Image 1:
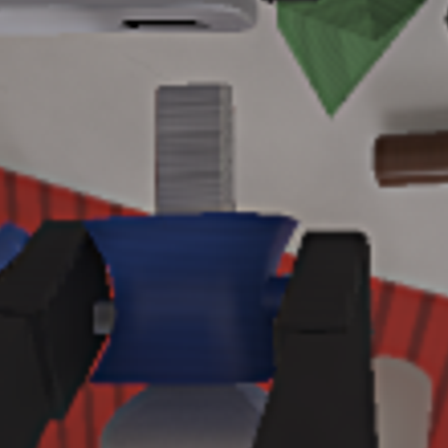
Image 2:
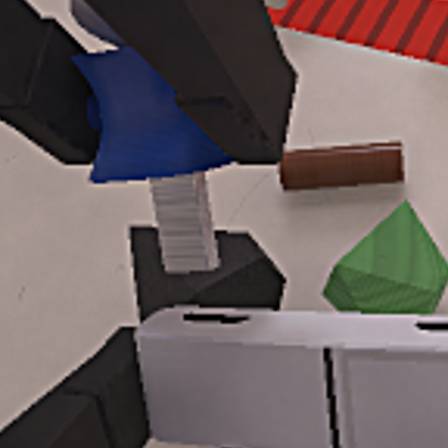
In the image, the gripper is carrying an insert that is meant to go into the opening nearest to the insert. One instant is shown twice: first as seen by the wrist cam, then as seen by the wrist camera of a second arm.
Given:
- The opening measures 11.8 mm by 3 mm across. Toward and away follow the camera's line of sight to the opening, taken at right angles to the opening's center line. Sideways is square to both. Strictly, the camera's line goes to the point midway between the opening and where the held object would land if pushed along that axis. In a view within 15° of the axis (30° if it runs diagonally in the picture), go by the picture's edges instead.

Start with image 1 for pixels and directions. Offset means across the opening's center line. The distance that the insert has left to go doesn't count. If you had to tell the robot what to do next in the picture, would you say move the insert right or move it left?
I'd say move it left.
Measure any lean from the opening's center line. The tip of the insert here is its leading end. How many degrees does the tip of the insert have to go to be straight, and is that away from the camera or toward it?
3°, toward the camera
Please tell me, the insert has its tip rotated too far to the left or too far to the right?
Too far to the left.
